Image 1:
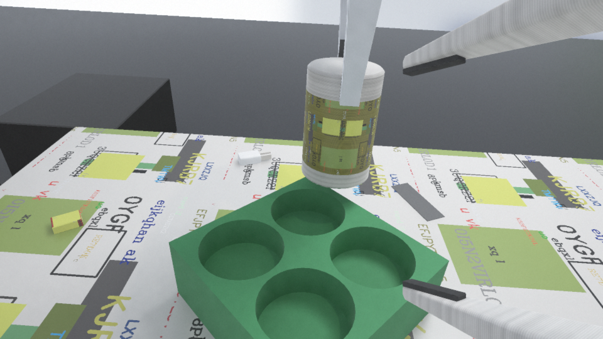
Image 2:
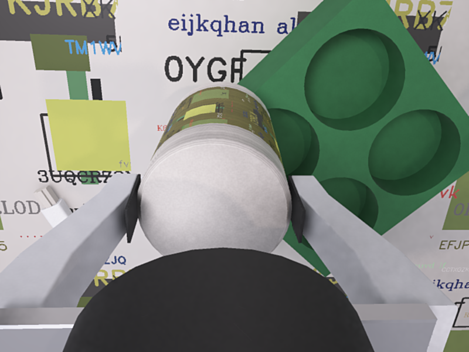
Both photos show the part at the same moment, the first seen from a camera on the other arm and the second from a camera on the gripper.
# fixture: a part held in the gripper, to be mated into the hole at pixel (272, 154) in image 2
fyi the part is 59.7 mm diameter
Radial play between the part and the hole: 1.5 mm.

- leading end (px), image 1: [334, 172]
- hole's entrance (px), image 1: [308, 210]
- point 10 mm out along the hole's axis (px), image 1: [308, 200]
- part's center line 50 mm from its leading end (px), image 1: [340, 119]
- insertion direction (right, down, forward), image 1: [-0.04, 0.85, 0.53]
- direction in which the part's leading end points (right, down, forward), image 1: [-0.05, 0.87, 0.49]
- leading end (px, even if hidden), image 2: [221, 131]
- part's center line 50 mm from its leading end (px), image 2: [218, 166]
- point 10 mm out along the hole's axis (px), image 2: [274, 160]
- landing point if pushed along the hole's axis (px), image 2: [220, 122]
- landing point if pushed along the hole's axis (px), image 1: [332, 188]
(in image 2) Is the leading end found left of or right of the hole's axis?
left
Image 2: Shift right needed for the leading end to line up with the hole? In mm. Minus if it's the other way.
28
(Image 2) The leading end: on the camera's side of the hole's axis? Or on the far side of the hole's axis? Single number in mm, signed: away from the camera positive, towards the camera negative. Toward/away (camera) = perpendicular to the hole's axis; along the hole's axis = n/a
-30
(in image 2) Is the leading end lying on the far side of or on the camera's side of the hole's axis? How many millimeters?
camera's side, 30 mm
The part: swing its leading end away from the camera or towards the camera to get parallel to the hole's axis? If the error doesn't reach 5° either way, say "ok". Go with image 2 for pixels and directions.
ok
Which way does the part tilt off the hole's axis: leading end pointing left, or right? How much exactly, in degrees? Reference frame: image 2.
right, 3°
